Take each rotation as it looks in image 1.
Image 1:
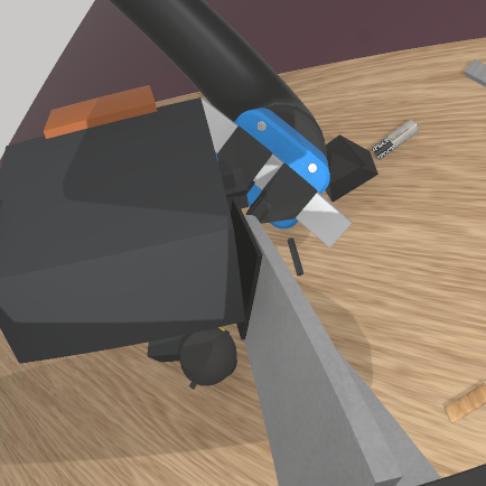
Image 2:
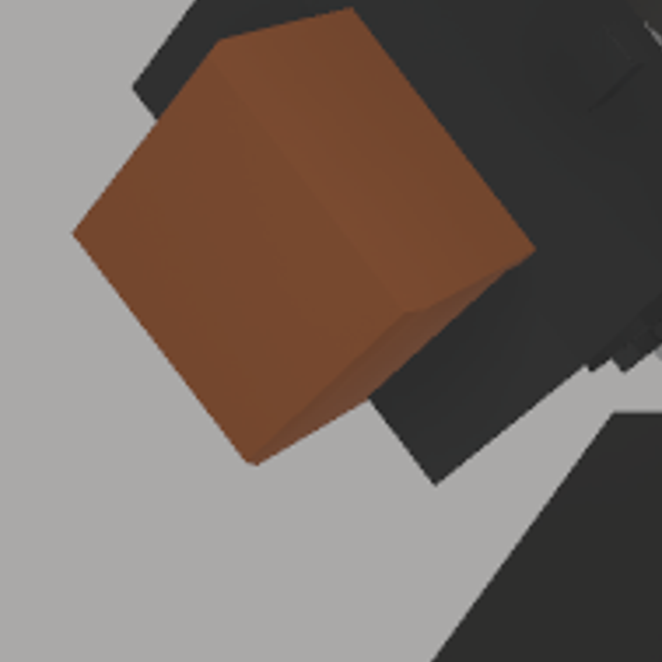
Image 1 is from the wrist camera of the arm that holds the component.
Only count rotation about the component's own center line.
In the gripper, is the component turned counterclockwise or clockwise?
counterclockwise
